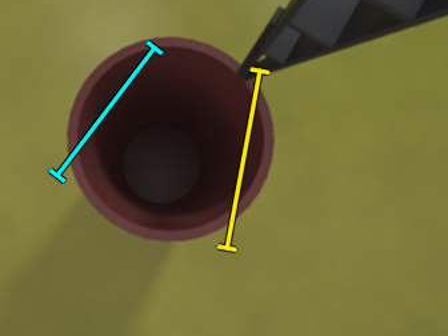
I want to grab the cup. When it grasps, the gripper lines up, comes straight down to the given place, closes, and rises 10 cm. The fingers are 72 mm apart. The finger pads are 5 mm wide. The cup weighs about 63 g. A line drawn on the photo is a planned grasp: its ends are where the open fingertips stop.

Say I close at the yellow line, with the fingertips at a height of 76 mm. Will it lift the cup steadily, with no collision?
No.
